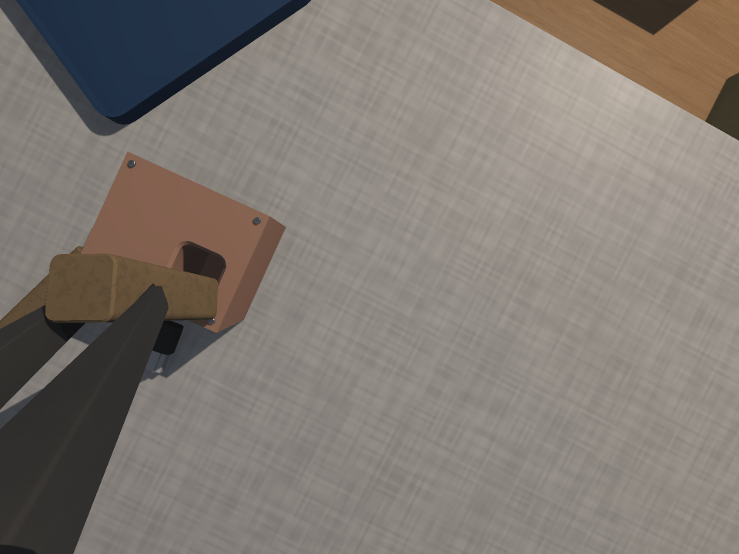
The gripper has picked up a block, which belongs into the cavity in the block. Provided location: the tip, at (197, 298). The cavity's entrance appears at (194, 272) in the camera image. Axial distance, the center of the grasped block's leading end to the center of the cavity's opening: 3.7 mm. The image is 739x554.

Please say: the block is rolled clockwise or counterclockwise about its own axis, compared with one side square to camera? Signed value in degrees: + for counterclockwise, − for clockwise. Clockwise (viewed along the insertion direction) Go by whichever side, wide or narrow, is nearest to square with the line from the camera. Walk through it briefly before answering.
Across its tip, its midline runs from (196, 318) to (198, 279)
Square to the camera, that would run from (194, 318) to (200, 279)
So it's rolled about 6° counterclockwise
Answer: 6
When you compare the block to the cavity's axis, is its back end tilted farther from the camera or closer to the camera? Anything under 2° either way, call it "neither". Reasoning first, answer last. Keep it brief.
If it were straight, the block would be seen about 24° from end-on
It's seen about 27° from end-on
Its back end leans 27 - 24 = 3° farther from the camera, so its tip points closer to the camera
Answer: farther
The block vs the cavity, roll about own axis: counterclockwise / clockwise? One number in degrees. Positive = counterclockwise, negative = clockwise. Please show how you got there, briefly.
Across its tip, its midline runs from (196, 318) to (198, 279)
Matched to the cavity, that would run from (188, 316) to (206, 281)
So it's rolled about 25° counterclockwise
Answer: 25
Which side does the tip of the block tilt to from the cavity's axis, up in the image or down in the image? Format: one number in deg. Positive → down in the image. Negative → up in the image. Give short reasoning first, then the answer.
Tip at (197, 298)
50 mm back along its center line: (141, 293)
If it were straight, that would be at (147, 308)
The difference has a component of 15.2 px up in the image
At about 2.25 px/mm, that's 15.2 / 2.25 = 6.8 mm
Its back end leans asin(6.8 / 50) = 8° that way, so its tip points down in the image
Answer: 8
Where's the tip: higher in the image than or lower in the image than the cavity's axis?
lower
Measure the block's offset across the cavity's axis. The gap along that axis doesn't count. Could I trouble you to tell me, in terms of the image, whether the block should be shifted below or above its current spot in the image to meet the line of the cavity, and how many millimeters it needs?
Above, 15.7 mm
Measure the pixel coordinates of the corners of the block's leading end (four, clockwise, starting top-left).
(179, 279), (217, 279), (215, 318), (177, 318)
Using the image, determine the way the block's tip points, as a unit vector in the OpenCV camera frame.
[0.01, 0.12, 0.99]
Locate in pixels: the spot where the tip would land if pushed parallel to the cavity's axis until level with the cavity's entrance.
(200, 298)
